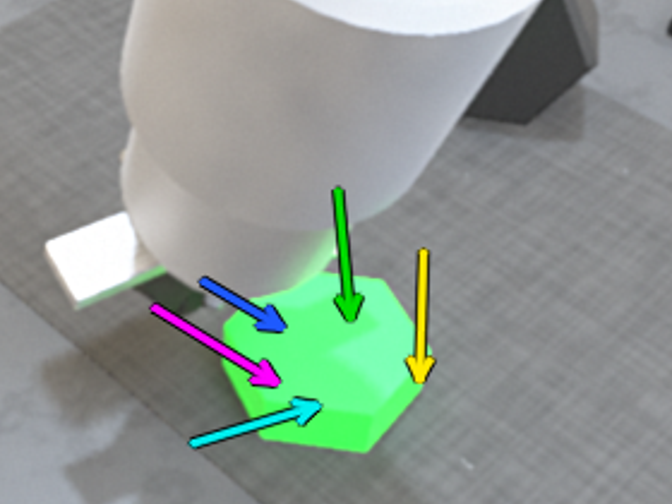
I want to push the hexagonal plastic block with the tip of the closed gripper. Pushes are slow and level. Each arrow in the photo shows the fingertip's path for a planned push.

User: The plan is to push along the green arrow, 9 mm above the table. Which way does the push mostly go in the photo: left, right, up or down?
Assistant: down

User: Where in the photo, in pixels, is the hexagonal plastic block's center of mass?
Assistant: (323, 357)

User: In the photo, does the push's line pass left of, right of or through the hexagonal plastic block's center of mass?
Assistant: Right of it

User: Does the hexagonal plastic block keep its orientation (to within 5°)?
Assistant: No
